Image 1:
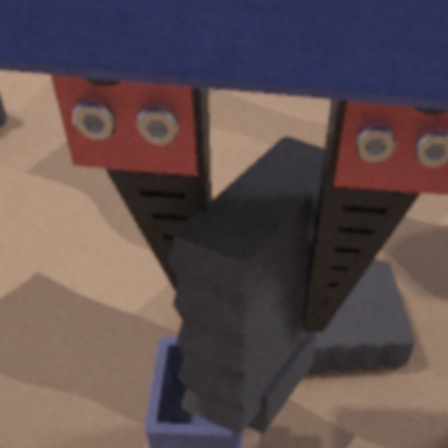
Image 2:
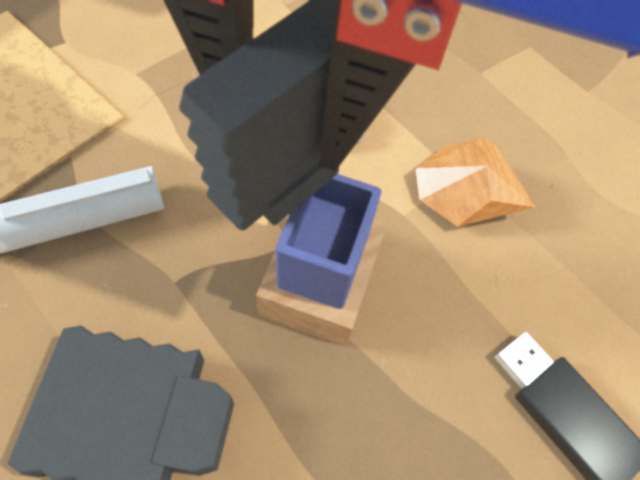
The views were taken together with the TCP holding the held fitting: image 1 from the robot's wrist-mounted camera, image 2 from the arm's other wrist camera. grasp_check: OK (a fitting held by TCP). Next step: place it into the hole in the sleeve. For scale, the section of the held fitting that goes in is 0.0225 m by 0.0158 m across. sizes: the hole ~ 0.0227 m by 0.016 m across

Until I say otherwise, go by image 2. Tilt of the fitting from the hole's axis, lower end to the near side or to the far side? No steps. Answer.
far side
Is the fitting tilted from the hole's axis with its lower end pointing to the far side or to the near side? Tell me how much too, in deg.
4° to the far side
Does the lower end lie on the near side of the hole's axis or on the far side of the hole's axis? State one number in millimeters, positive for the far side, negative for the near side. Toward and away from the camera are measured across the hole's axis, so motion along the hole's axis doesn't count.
7
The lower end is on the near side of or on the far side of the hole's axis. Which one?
far side
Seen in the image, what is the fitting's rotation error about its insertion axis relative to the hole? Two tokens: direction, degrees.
clockwise 27
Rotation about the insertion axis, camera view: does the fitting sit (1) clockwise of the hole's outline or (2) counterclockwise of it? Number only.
1
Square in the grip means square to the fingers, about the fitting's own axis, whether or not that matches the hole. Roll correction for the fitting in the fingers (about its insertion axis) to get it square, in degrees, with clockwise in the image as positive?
-27°
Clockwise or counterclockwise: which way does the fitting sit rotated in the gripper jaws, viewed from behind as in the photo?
Clockwise
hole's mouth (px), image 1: (198, 383)
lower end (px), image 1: (257, 395)
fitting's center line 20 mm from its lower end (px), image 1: (260, 328)
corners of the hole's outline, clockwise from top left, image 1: (167, 343), (236, 347), (230, 426), (155, 423)
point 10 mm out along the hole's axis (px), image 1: (196, 354)
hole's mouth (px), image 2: (330, 217)
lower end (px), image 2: (286, 186)
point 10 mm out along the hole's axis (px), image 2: (333, 197)
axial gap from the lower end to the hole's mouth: 2 mm
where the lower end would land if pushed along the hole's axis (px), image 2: (286, 189)
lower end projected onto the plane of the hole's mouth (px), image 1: (257, 399)
